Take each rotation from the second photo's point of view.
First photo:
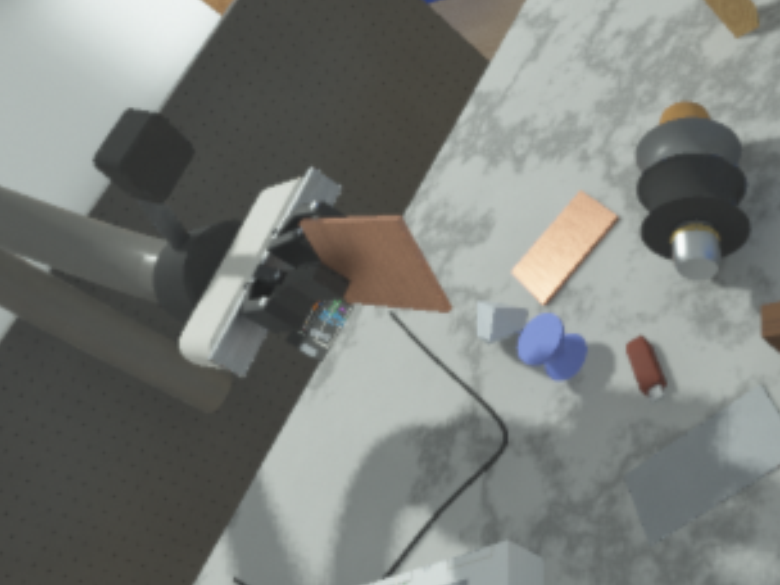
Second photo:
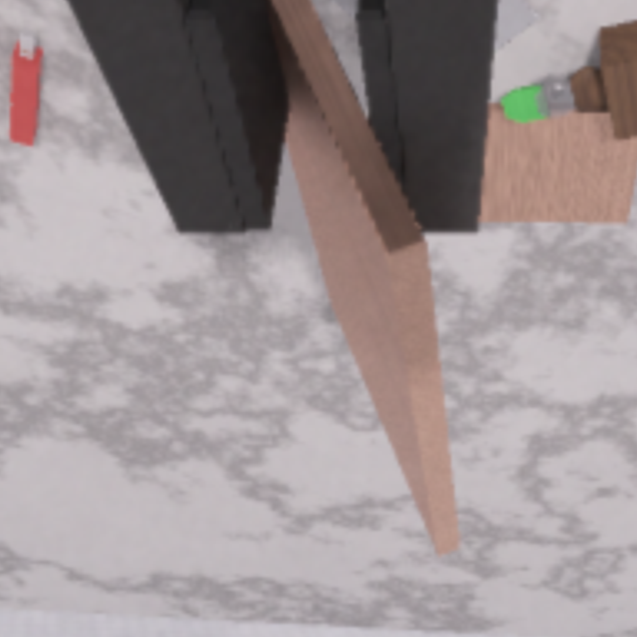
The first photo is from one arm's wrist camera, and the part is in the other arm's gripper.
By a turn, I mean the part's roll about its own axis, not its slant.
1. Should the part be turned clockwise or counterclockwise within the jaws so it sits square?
Clockwise
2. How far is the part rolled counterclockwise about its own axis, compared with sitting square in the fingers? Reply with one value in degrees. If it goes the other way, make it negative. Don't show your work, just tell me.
23
